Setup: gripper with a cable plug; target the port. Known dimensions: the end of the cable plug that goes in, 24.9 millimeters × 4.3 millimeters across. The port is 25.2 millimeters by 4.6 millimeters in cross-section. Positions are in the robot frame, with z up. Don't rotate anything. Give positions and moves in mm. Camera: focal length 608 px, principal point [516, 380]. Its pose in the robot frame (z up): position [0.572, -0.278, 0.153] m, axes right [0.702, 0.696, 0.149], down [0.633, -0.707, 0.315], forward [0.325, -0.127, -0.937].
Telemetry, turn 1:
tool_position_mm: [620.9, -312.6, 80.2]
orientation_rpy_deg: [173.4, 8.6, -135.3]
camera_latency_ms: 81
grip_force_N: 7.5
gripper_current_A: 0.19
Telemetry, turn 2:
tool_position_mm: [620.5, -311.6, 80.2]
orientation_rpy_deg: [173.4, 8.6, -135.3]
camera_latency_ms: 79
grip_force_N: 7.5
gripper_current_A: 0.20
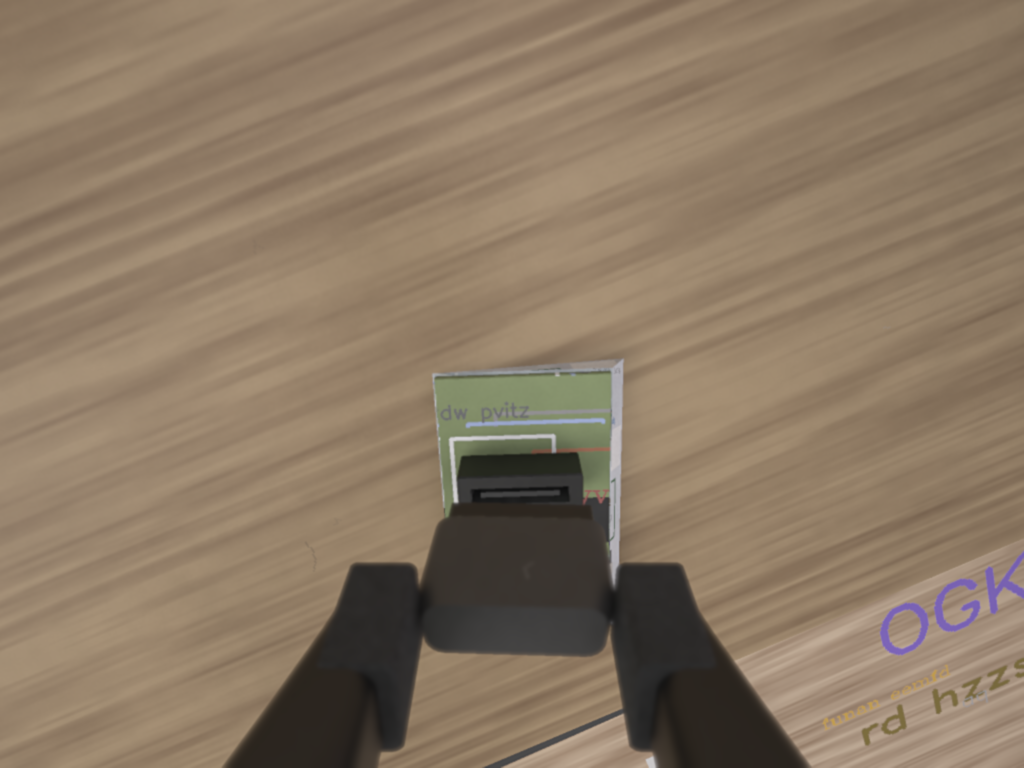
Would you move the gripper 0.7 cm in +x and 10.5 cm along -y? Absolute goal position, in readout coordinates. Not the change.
[627.5, -416.6, 80.2]
